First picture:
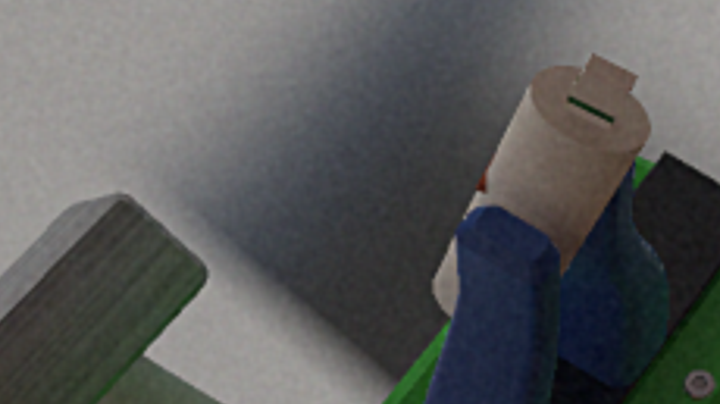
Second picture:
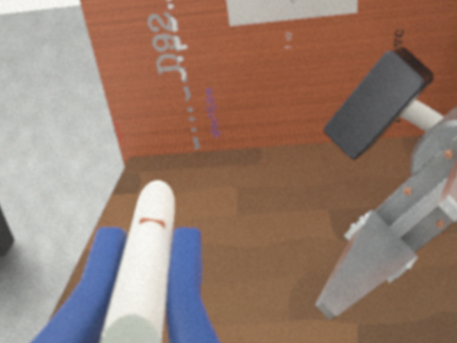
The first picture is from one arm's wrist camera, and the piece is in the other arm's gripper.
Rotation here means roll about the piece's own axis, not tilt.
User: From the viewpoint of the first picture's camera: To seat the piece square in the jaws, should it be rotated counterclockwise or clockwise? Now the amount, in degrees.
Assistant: 11° clockwise

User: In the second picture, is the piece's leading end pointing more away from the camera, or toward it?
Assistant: Away

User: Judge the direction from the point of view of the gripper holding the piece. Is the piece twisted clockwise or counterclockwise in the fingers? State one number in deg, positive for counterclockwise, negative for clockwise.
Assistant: -11

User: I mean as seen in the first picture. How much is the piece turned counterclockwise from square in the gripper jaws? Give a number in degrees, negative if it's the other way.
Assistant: 11
